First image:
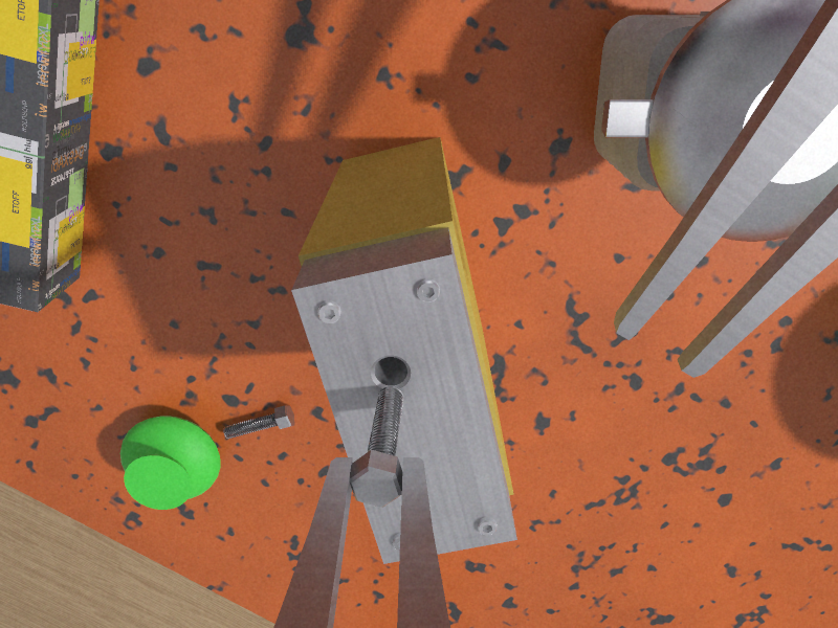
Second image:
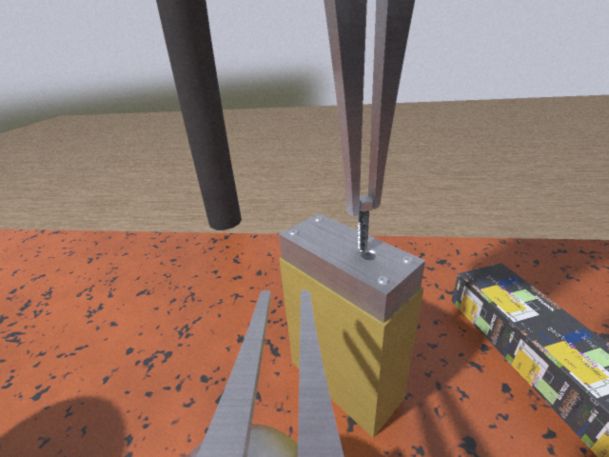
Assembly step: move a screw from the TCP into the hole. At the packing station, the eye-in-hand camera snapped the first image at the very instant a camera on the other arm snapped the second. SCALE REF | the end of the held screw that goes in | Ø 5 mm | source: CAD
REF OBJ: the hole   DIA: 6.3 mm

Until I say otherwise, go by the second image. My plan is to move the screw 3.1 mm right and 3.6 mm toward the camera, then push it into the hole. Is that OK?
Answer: No. Tilt the screw's tail end 6° toward the camera, pivoting on its tip. Then make that move, and slide it straight in.
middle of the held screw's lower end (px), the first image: [391, 396]
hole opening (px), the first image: [390, 373]
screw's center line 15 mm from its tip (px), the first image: [382, 447]
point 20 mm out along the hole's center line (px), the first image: [386, 433]
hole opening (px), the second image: [369, 255]
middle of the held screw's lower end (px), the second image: [362, 249]
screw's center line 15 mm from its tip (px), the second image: [363, 219]
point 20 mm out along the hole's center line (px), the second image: [371, 216]
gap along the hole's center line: 0.4 mm
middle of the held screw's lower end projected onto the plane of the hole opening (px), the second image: [362, 250]
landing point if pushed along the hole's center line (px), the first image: [391, 395]
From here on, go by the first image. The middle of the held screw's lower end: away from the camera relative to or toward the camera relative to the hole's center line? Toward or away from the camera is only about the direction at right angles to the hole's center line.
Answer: away
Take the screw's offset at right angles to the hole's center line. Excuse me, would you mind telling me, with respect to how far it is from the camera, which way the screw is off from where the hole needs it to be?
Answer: Too far from the camera
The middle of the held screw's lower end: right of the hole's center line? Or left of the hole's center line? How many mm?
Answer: 0.4 mm right
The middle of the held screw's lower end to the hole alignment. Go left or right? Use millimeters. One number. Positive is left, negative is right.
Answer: 0.4
